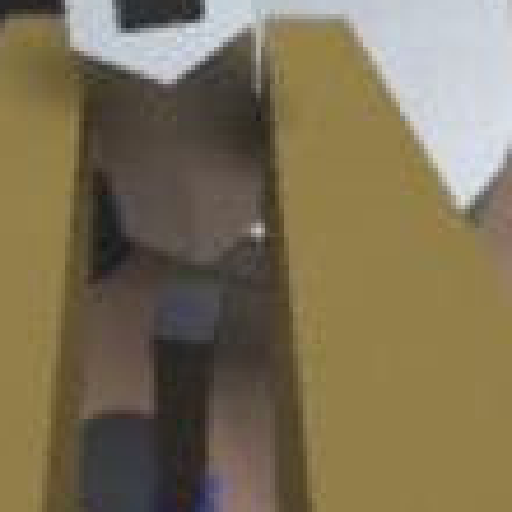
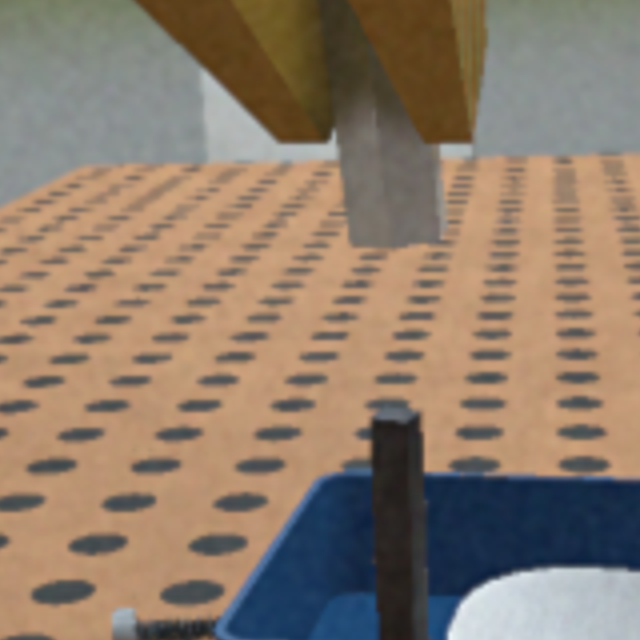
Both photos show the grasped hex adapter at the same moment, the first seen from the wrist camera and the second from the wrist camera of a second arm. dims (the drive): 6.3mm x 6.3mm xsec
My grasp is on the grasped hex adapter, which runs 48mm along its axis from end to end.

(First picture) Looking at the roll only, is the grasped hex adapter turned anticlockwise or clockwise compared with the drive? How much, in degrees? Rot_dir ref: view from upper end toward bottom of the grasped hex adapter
Anticlockwise, 15°

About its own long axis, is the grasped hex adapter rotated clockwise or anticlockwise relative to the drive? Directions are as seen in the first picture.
Anticlockwise

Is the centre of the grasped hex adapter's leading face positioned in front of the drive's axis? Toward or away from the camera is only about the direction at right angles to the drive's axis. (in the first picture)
No

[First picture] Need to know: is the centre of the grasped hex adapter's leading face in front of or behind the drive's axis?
Behind

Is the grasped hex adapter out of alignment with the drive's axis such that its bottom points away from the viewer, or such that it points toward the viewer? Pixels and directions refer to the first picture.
Away

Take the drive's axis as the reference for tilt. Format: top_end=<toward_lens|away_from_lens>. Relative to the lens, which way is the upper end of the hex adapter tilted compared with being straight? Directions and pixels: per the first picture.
top_end=toward_lens

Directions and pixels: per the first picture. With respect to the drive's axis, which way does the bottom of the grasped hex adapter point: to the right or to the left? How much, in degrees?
Right, 4°

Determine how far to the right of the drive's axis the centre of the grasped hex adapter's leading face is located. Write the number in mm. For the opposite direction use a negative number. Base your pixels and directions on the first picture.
0

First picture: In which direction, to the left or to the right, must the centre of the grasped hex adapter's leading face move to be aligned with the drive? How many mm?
0 mm
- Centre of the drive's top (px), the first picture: [185, 310]
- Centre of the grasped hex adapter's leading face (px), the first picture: [192, 187]
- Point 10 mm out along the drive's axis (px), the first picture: [186, 278]
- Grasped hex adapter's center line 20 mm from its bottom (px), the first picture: [179, 115]
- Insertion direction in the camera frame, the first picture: [0.00, 0.40, 0.92]
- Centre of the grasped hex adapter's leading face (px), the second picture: [399, 237]
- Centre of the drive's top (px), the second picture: [395, 414]
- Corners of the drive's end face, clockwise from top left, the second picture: [367, 418], [385, 406], [423, 410], [406, 421]
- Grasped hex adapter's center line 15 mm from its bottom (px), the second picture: [387, 135]
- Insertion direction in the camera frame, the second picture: [0.03, 0.94, 0.33]
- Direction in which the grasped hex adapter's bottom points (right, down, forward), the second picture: [0.11, 0.93, 0.36]
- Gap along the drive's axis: 26 mm
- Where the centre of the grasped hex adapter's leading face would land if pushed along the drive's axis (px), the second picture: [404, 407]
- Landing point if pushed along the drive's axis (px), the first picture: [190, 279]

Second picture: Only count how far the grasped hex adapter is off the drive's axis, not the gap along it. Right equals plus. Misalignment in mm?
1 mm
